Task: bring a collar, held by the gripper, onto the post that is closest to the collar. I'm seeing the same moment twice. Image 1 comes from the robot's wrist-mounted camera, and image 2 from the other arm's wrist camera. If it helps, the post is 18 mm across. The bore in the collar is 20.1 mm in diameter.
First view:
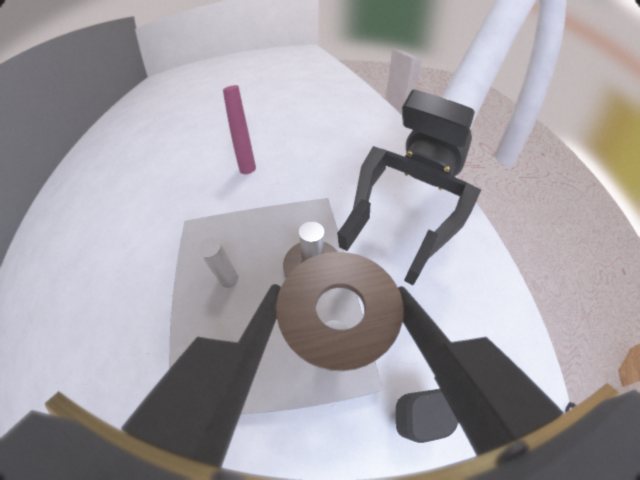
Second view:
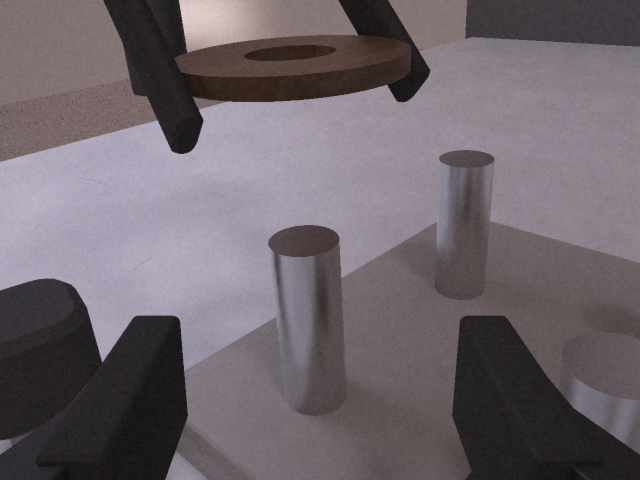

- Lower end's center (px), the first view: [340, 309]
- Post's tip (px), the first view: [334, 335]
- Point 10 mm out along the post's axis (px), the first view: [335, 330]
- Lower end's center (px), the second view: [291, 73]
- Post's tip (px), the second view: [303, 240]
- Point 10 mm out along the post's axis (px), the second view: [300, 203]
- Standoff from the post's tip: 41.2 mm
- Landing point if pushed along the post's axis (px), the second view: [304, 240]
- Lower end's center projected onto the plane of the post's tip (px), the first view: [334, 334]
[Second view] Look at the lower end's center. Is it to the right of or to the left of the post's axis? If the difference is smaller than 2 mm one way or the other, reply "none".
none
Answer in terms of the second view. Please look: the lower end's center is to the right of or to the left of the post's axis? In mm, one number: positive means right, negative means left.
+0.3
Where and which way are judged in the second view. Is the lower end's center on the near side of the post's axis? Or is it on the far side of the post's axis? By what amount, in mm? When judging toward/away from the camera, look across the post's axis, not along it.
Near side, 0.4 mm
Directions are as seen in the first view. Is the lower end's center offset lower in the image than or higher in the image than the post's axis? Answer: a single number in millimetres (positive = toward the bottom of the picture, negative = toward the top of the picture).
-0.5
